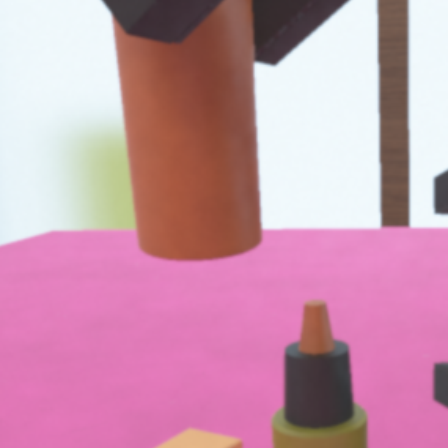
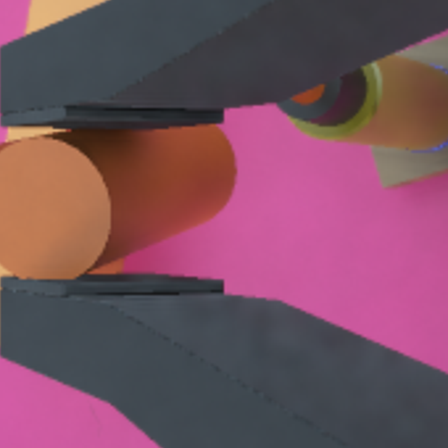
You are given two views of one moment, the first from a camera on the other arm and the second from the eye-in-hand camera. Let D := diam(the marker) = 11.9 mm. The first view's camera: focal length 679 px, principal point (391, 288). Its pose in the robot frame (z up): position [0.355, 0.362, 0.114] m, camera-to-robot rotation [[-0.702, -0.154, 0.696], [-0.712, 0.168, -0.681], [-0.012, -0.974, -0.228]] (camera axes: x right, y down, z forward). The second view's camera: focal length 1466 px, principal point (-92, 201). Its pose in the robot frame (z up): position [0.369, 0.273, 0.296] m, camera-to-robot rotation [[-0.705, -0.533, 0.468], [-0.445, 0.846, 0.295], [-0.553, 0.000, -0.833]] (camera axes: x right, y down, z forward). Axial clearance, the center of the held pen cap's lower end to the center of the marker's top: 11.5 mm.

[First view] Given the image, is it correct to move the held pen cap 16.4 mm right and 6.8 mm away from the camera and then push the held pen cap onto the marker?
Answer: Not yet. Tilt the held pen cap's back end 8 degrees away from the camera, pivoting on its leading end. Then make that move, and slide it straight on.
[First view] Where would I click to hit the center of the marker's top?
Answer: (315, 302)
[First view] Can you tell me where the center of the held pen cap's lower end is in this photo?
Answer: (201, 242)
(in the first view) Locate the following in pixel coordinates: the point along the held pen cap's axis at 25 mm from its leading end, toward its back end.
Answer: (186, 58)
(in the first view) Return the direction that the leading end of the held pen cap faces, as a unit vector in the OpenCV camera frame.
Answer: [-0.02, 0.93, 0.36]
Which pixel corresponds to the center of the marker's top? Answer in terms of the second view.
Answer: (288, 80)
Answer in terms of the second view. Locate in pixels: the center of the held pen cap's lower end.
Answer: (178, 168)
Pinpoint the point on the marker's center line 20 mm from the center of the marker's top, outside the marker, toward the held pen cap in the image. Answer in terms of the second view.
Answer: (238, 70)
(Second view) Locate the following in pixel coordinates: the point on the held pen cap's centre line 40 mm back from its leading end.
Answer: (67, 203)
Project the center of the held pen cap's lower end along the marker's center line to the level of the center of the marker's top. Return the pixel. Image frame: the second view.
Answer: (209, 170)
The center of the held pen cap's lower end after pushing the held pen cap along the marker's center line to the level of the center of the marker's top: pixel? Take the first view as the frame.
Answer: (207, 320)
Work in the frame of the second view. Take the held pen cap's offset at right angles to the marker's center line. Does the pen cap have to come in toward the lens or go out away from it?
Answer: in
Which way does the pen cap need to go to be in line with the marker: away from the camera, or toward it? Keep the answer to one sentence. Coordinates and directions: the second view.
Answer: It needs to go toward the camera.
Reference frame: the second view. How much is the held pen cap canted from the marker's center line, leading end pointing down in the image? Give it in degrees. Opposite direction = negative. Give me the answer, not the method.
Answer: -7
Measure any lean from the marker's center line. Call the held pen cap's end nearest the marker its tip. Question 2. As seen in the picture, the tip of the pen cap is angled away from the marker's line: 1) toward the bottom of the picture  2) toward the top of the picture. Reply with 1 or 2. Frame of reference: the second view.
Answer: 2
